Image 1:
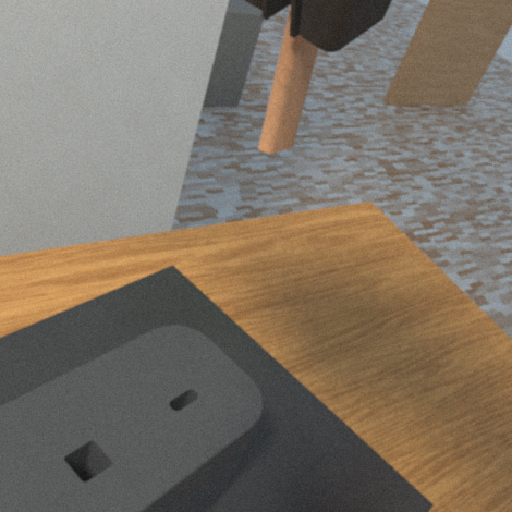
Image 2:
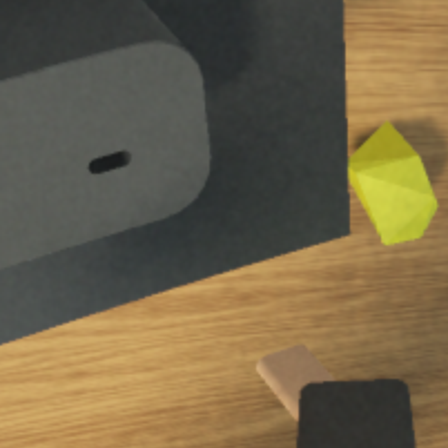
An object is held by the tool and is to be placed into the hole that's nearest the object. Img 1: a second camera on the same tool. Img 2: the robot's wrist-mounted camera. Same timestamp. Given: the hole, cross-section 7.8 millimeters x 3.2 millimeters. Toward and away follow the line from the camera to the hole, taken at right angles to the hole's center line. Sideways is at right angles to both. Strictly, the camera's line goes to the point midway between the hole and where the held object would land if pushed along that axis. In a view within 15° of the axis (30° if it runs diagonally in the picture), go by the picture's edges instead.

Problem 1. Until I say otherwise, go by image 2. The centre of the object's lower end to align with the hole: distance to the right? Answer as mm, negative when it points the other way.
-4.6
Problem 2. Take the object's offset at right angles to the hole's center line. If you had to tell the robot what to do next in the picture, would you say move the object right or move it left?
I'd say move it left.
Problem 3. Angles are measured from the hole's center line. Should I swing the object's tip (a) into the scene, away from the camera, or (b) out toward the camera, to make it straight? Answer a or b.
b
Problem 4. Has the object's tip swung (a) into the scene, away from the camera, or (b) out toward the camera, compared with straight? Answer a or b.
a
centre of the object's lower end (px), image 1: (275, 146)
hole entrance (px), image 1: (184, 399)
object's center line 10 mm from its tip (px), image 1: (290, 87)
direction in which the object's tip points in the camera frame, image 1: [-0.23, 0.78, 0.59]
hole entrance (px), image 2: (110, 162)
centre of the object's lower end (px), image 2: (282, 359)
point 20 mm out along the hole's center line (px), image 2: (147, 218)
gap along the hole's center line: 65.0 mm
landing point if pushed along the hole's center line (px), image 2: (131, 145)
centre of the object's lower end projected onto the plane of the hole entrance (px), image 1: (191, 385)
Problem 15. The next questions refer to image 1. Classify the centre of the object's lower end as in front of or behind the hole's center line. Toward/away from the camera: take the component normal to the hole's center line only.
behind
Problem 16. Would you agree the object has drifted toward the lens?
No
